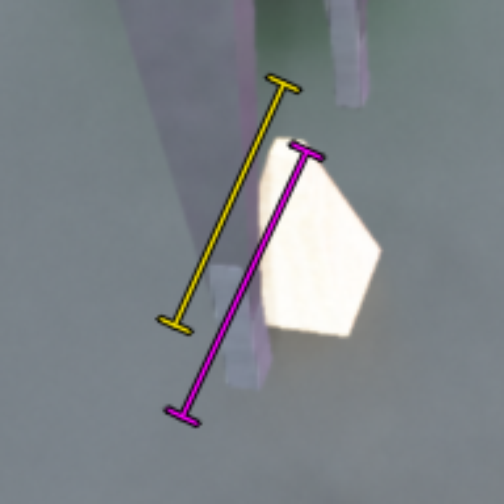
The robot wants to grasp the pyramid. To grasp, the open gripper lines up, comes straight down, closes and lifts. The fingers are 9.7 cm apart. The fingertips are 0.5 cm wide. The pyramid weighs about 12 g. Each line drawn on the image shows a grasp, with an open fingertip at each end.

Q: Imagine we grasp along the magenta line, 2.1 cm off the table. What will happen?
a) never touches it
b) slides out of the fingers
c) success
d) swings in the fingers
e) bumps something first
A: c
